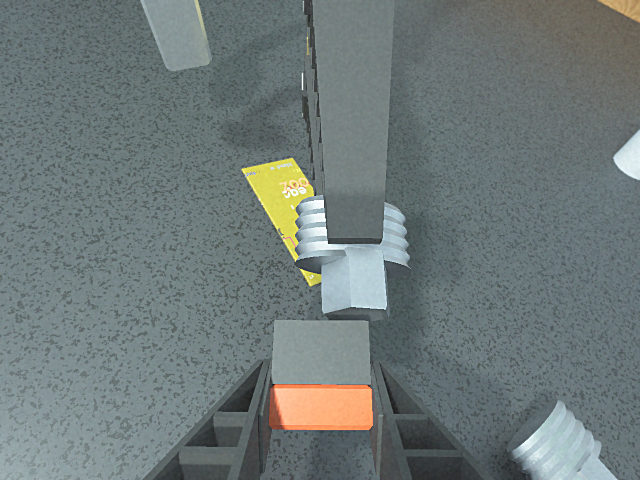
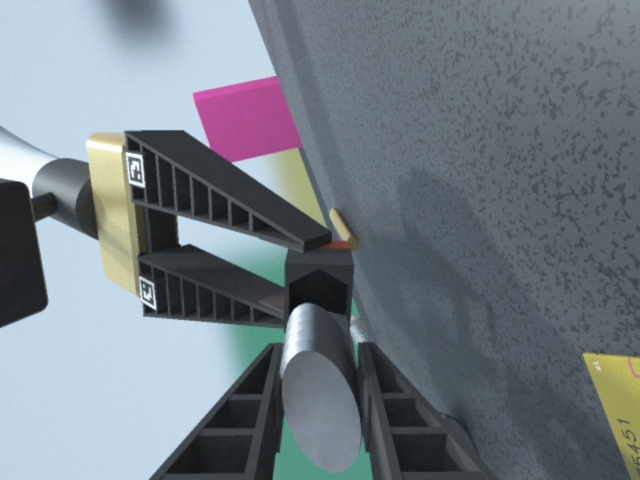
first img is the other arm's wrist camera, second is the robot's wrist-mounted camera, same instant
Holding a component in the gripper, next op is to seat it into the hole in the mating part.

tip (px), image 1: x=356, y=315
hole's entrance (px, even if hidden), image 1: x=321, y=329
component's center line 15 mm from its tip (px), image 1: x=354, y=272
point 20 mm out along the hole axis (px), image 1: x=321, y=269
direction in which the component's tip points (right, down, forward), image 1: [0.01, 0.91, -0.42]
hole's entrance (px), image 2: x=318, y=299
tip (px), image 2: x=321, y=336
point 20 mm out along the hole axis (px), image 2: x=318, y=328
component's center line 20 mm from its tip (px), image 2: x=321, y=370
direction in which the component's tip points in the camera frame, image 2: [0.00, -0.29, 0.96]
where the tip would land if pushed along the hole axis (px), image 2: x=321, y=329
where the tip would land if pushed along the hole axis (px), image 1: x=357, y=330
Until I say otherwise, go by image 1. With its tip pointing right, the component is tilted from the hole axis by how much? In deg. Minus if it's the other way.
1
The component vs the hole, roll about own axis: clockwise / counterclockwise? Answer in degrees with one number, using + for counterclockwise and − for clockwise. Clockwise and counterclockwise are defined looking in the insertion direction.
17
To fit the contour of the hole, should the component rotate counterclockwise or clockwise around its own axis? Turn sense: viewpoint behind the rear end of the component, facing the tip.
clockwise
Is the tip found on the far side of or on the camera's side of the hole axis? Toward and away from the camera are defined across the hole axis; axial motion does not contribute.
far side
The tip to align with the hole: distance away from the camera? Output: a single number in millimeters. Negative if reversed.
-2.1
